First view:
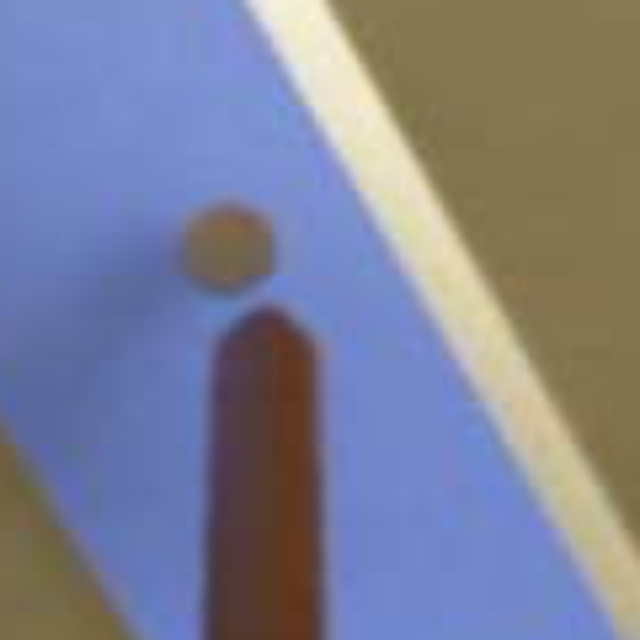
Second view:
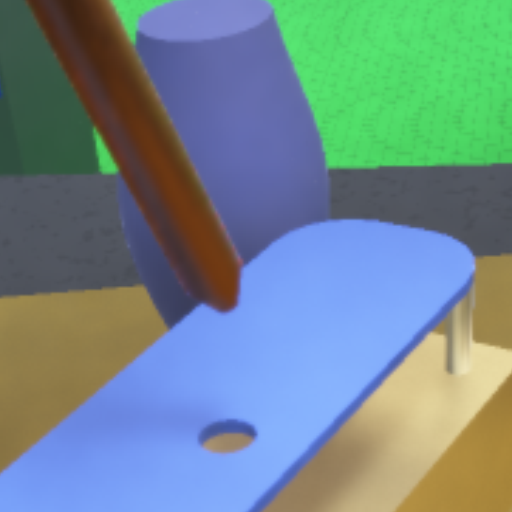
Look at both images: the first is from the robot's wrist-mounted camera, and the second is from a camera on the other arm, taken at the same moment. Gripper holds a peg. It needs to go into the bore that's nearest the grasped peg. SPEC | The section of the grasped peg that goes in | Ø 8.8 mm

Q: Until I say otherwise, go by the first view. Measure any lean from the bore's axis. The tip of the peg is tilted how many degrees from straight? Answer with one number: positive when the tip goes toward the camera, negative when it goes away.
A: +18.5°
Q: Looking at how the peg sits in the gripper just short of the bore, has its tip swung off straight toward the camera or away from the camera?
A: Its tip has swung 18.5° toward the camera.
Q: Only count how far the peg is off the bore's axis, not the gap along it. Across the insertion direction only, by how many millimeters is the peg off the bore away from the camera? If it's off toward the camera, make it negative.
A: -1 mm
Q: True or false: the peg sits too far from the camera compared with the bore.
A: False
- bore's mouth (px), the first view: [227, 250]
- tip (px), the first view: [266, 318]
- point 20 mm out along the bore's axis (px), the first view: [233, 323]
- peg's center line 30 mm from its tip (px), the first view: [264, 577]
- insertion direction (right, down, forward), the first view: [0.03, -0.33, 0.94]
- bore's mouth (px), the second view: [227, 436]
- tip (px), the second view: [228, 305]
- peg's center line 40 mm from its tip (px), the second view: [93, 48]
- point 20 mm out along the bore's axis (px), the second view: [213, 321]
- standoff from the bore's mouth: 23 mm
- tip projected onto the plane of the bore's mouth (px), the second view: [243, 440]
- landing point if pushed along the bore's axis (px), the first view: [255, 234]
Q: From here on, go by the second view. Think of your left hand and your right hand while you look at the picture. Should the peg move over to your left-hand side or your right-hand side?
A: It should move over to the left-hand side.
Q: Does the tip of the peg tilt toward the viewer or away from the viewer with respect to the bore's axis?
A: away
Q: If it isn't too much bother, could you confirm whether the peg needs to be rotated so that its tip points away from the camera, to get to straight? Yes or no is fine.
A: No
